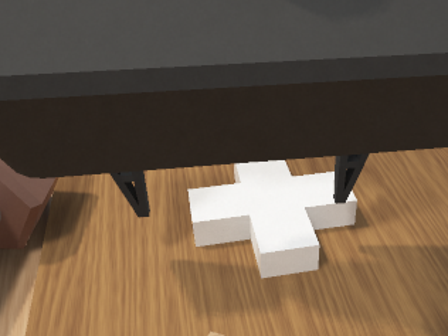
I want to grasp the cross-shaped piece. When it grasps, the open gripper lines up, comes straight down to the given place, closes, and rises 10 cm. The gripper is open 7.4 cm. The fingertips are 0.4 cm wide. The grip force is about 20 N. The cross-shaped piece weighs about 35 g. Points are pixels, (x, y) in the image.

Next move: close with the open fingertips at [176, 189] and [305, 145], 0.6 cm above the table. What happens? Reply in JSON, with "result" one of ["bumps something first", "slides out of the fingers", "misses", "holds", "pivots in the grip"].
{"result": "slides out of the fingers"}
